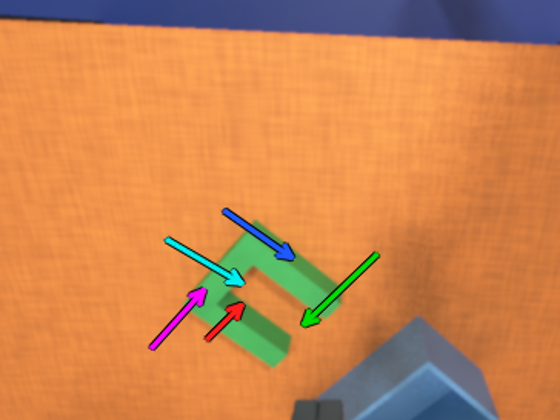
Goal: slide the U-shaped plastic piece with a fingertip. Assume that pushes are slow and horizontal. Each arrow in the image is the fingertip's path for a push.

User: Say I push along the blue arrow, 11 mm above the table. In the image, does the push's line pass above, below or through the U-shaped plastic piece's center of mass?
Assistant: Above it

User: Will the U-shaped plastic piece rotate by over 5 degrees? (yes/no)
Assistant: yes
